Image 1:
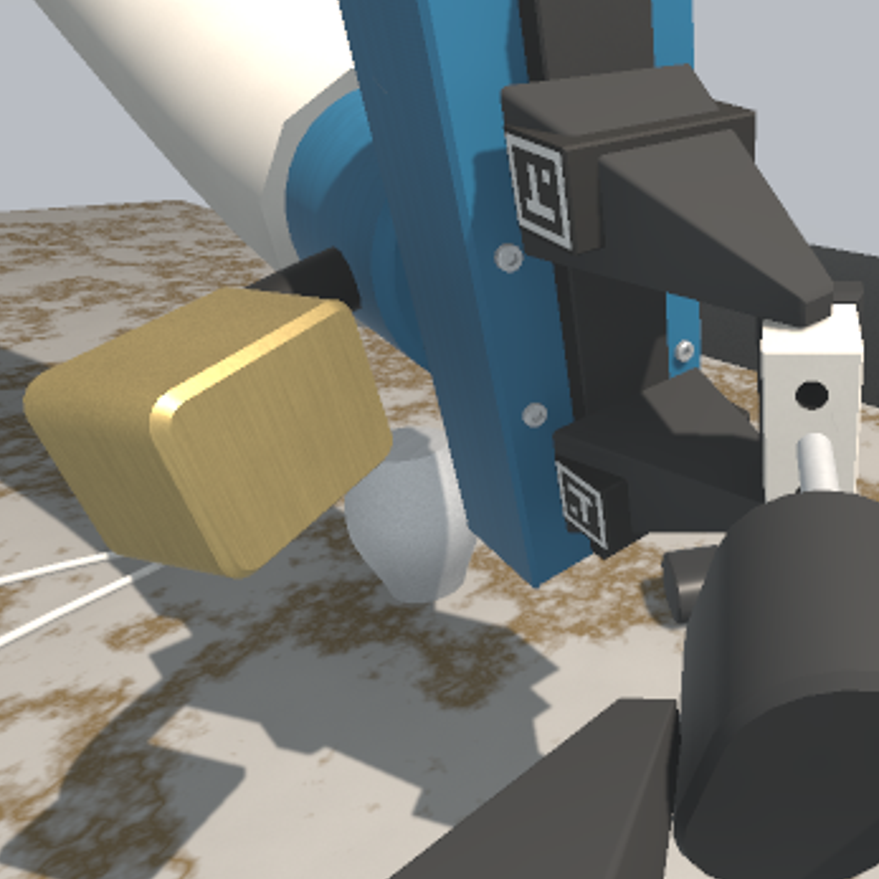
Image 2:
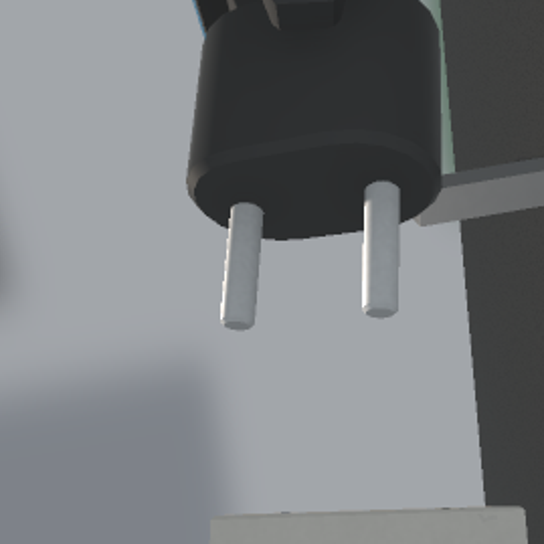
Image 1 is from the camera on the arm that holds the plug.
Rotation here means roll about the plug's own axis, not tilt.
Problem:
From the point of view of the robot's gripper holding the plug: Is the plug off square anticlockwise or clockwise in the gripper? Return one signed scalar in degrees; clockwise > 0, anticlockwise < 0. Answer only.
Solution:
19
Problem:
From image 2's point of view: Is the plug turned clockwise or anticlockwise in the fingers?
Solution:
anticlockwise
